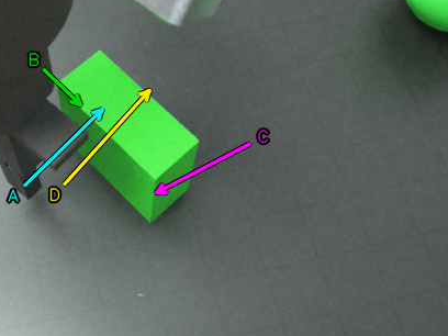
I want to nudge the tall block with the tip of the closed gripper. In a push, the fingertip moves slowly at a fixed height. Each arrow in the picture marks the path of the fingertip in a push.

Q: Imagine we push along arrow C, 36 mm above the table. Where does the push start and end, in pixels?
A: From (249, 144) to (156, 192)

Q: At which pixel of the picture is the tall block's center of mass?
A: (126, 140)

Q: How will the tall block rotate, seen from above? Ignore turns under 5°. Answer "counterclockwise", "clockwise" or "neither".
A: clockwise
